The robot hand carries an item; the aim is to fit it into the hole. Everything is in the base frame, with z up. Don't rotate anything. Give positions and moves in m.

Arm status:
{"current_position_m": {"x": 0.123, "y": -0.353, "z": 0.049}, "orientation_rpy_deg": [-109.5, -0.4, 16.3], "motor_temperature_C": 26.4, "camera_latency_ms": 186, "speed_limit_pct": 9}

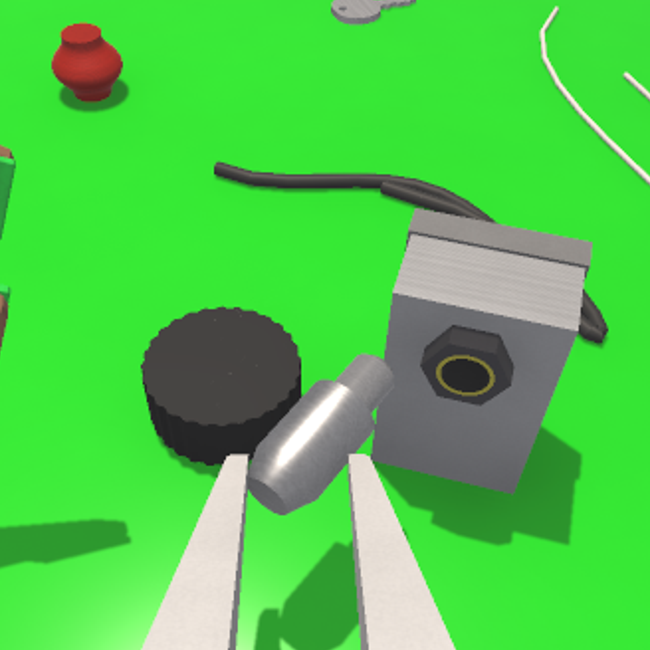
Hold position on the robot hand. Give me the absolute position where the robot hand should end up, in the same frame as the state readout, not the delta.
{"x": 0.123, "y": -0.353, "z": 0.049}
